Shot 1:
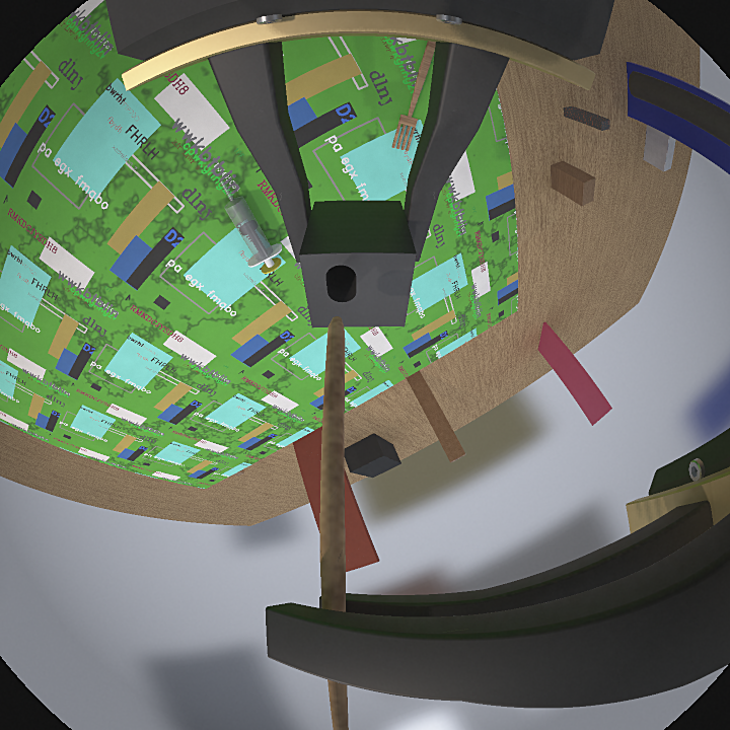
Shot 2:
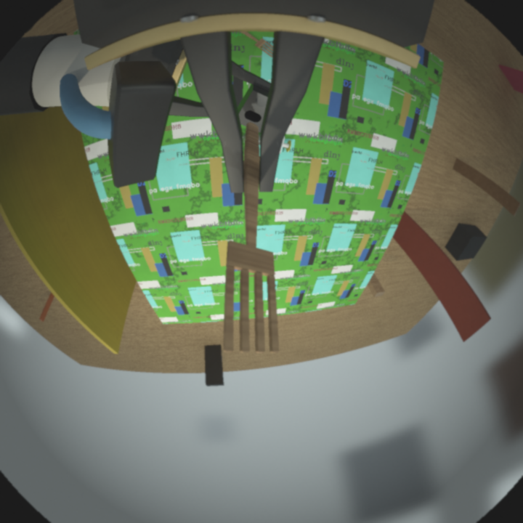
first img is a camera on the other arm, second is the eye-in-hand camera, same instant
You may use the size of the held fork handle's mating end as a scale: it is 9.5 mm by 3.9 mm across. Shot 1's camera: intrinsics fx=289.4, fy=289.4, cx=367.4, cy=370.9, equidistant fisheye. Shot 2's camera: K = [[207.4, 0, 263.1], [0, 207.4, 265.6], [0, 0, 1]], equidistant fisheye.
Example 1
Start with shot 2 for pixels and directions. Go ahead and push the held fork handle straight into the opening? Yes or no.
Yes. It's lined up and straight, so guide it straight in.

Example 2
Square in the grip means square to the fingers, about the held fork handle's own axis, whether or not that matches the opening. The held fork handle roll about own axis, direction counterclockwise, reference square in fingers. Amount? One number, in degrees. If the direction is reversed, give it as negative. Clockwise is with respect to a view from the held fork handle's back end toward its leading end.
-27.8
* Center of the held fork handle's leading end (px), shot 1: (337, 324)
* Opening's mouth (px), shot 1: (341, 284)
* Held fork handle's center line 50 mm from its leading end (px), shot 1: (333, 539)
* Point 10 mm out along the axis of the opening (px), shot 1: (340, 308)
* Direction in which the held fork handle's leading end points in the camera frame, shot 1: [-0.03, -0.83, 0.55]
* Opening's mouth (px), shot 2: (252, 116)
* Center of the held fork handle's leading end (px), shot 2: (252, 124)
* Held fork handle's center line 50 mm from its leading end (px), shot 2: (251, 159)
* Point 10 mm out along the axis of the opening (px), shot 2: (252, 121)
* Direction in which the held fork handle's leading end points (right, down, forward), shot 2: [-0.03, -0.89, 0.46]
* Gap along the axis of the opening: 16 mm
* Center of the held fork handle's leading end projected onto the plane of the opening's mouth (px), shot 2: (252, 117)
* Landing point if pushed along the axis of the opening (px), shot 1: (339, 284)

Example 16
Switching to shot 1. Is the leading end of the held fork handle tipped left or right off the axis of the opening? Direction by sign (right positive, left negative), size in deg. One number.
-0.2

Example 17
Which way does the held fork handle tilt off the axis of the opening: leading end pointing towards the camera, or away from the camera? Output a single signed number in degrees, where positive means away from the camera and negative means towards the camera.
0.0
